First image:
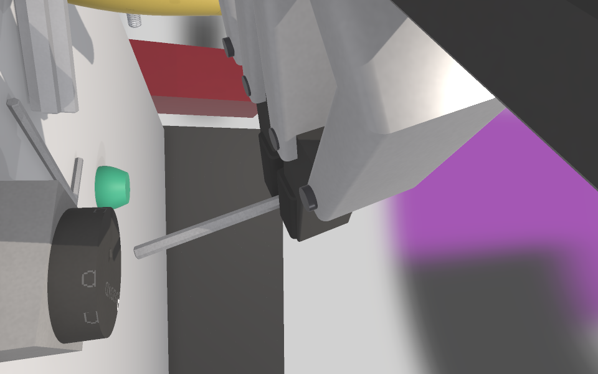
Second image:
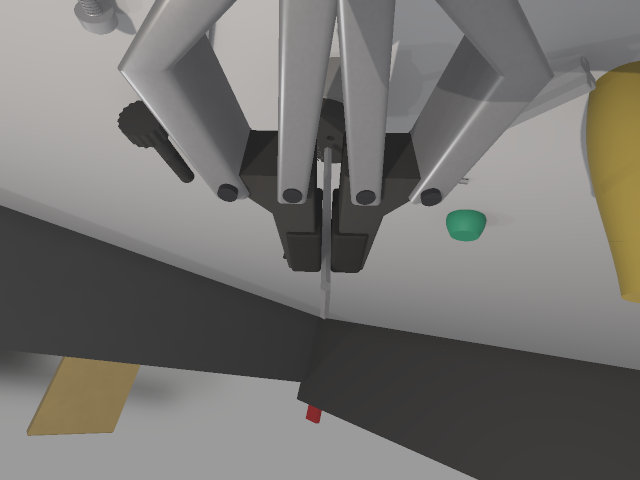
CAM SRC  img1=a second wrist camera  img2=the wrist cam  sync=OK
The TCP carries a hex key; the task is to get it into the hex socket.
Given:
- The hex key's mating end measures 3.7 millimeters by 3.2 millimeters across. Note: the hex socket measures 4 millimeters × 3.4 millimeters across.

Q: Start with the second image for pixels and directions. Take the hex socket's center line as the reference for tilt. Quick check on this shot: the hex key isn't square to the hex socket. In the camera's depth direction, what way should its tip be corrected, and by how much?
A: Toward the camera, 16°

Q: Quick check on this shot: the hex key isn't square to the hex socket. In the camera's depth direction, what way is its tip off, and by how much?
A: Away from the camera, 16°

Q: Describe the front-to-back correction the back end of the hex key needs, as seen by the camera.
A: Leaning away from the camera

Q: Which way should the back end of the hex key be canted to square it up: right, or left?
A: It should be canted left.

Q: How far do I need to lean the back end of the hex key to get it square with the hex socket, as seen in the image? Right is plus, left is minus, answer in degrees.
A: -9°

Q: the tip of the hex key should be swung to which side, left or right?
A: right
